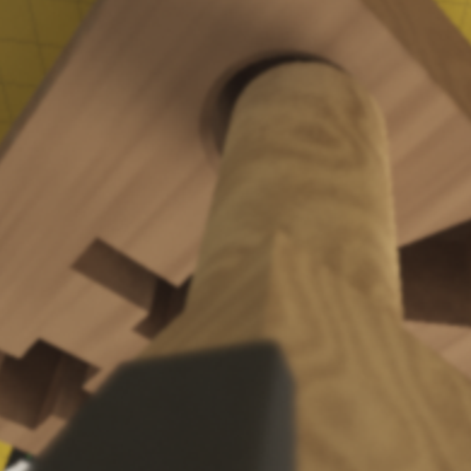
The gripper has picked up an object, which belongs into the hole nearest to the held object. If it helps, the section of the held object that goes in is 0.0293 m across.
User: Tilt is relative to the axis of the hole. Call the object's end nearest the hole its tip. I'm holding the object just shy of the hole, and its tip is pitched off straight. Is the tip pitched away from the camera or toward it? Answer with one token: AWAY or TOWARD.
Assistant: AWAY
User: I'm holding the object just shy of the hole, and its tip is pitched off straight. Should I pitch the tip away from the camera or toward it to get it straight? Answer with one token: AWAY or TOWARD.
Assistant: TOWARD
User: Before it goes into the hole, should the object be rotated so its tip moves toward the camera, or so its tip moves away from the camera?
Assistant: It should be rotated so its tip moves toward the camera.
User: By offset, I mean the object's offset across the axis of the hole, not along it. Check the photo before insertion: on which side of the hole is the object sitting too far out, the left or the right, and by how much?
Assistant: The right, 3.5 mm
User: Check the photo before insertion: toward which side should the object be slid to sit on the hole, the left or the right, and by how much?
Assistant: The left, 3.5 mm
